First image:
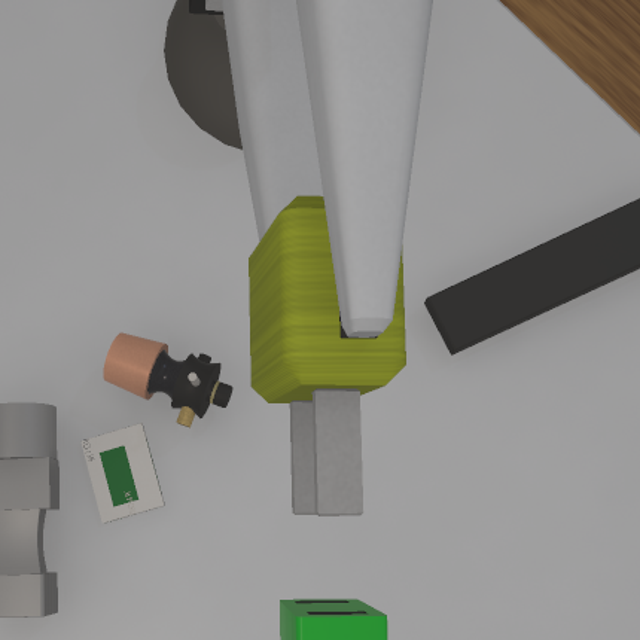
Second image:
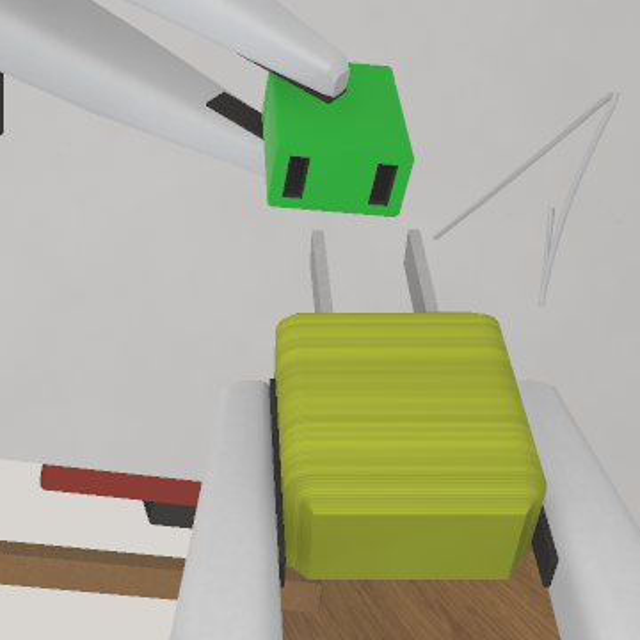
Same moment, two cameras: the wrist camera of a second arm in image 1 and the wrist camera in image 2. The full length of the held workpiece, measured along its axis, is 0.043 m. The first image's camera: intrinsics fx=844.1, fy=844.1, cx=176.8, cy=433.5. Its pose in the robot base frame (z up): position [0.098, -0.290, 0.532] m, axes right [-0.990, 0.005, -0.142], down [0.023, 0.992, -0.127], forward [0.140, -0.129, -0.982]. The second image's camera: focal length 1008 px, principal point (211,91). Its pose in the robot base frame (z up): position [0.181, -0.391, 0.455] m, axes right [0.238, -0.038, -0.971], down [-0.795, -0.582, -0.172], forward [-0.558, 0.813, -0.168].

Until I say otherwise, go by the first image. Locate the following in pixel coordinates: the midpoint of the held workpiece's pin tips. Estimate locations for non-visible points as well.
(325,515)
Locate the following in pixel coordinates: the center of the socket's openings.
(329,607)
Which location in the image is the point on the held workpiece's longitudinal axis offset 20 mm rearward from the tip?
(322,377)
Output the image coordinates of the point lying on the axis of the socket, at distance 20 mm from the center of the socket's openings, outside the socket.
(325,463)
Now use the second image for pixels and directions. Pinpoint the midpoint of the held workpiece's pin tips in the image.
(363,245)
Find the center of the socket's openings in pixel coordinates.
(339,181)
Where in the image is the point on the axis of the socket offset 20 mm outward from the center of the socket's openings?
(354,282)
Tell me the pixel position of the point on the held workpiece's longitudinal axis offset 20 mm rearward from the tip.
(383,363)
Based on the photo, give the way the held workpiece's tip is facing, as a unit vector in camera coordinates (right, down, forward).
[0.01, -0.57, 0.82]
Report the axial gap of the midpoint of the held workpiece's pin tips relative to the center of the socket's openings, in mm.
13
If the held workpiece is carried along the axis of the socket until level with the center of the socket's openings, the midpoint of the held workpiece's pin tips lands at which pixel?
(353,184)
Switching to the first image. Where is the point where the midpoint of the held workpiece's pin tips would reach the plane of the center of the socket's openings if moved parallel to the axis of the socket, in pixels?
(328,605)
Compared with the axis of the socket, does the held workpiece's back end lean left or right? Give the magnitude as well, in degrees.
0°
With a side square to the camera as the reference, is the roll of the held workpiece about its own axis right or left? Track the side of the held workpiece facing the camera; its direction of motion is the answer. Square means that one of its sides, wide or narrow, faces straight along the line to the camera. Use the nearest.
Right
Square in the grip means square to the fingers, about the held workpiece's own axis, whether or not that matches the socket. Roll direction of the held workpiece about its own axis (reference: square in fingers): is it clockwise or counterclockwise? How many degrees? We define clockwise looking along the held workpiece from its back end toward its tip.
0°
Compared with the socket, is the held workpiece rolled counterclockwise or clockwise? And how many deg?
7° counterclockwise
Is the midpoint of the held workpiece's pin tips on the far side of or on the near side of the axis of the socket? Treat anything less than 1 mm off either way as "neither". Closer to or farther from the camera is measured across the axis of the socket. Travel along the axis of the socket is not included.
Far side
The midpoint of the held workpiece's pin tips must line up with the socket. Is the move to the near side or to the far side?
Near side
